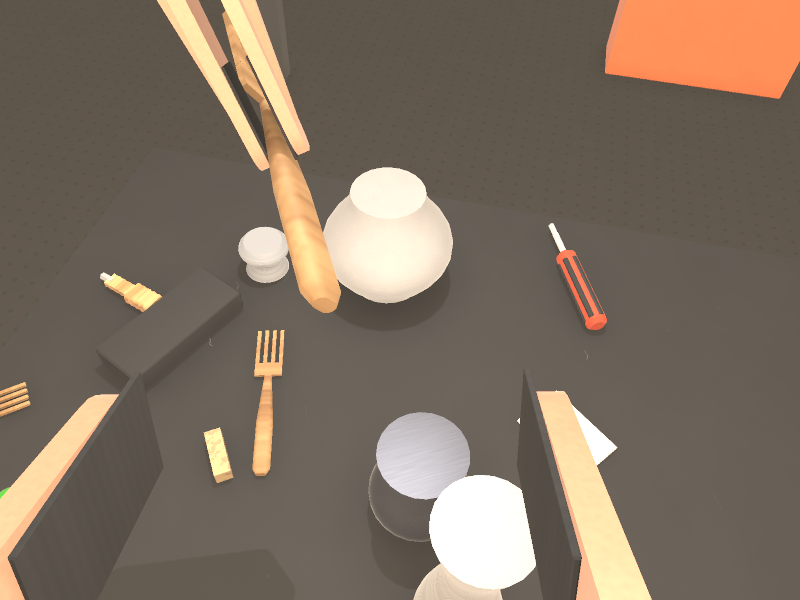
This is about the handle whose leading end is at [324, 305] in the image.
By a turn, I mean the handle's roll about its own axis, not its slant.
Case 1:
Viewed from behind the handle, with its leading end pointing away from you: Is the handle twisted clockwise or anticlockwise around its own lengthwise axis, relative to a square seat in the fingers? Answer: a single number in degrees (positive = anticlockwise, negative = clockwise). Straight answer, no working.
-18

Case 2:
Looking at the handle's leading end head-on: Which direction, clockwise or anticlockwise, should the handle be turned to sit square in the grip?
clockwise

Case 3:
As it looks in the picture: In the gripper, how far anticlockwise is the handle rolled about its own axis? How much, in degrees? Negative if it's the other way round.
18

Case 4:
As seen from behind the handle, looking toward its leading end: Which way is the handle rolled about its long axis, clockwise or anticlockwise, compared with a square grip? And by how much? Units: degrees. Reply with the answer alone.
18° clockwise
